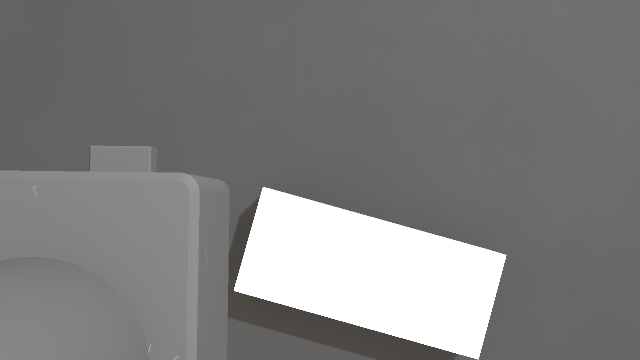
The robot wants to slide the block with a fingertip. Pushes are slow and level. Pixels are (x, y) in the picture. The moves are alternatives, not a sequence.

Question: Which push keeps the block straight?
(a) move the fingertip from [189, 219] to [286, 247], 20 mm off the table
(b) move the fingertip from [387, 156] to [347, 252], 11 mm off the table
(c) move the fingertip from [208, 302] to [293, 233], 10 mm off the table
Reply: (a)

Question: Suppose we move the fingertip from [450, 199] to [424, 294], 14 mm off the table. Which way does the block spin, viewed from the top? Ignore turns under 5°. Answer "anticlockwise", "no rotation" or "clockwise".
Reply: clockwise

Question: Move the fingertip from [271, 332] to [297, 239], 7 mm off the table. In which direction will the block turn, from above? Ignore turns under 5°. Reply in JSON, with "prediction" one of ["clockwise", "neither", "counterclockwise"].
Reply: {"prediction": "clockwise"}
